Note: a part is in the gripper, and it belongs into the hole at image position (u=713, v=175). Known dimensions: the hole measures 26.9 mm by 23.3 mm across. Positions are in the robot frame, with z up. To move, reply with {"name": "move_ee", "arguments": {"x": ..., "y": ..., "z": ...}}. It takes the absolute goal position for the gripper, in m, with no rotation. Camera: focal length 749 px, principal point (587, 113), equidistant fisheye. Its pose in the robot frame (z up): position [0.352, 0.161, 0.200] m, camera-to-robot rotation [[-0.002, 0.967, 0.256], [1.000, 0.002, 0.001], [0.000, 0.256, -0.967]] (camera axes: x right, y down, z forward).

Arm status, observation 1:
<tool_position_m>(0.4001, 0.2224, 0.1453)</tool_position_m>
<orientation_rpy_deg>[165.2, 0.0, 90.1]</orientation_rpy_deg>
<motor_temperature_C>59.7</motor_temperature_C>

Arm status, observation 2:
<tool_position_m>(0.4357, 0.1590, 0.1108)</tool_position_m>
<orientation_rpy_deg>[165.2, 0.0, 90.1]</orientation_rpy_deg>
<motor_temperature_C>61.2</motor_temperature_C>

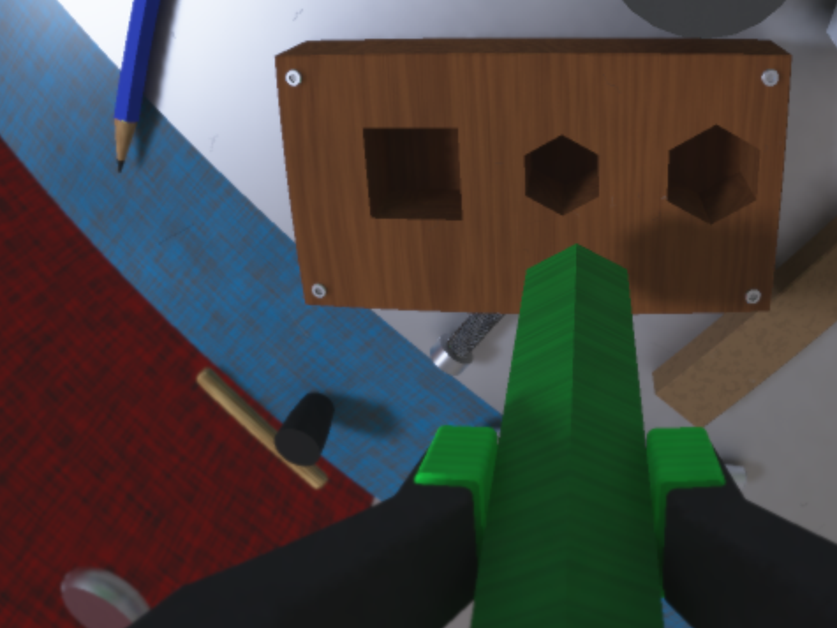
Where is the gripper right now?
(0.4357, 0.1590, 0.1108)
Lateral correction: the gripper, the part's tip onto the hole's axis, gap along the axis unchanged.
{"name": "move_ee", "arguments": {"x": 0.4150, "y": 0.1930, "z": 0.1108}}
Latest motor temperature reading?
61.2 C
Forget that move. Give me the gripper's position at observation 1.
(0.4001, 0.2224, 0.1453)
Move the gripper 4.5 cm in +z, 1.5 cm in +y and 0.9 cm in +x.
{"name": "move_ee", "arguments": {"x": 0.4447, "y": 0.1740, "z": 0.1558}}
